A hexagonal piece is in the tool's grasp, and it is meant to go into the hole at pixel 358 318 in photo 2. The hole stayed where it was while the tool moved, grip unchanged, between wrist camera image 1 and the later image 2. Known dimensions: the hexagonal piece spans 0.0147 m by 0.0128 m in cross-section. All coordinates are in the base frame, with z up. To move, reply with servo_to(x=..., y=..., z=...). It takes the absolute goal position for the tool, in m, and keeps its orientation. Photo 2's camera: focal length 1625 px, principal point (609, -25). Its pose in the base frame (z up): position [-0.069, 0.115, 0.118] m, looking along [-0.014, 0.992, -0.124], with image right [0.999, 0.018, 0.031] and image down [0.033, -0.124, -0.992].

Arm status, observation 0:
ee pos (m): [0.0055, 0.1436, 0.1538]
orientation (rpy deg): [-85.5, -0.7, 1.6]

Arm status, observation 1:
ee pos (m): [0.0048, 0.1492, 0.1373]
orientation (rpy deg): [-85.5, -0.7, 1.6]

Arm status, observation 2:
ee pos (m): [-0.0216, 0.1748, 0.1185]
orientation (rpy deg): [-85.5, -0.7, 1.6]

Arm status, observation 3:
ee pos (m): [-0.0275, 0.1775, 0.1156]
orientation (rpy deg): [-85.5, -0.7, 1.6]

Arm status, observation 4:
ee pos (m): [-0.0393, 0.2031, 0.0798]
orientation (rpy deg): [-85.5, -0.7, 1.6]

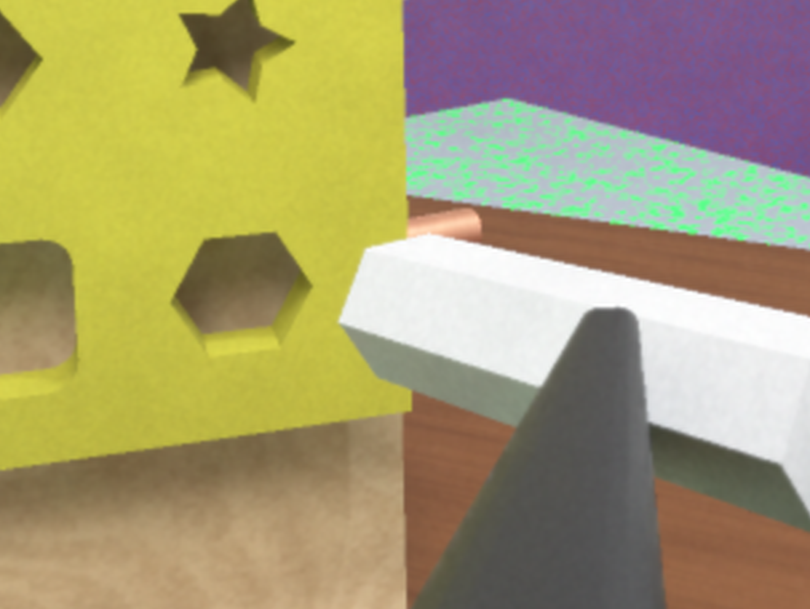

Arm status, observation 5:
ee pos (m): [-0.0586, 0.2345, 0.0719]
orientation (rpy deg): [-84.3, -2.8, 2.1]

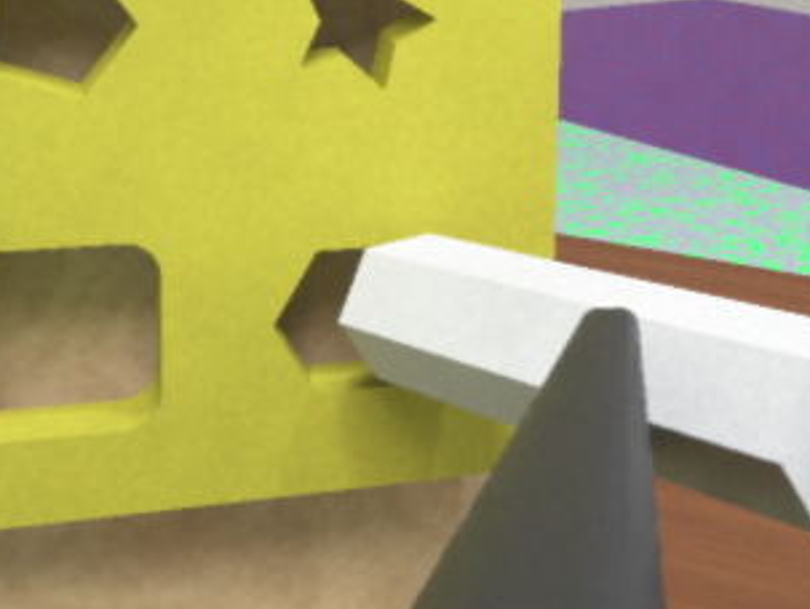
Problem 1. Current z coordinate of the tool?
0.0719 m

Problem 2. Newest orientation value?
[-84.3, -2.8, 2.1]
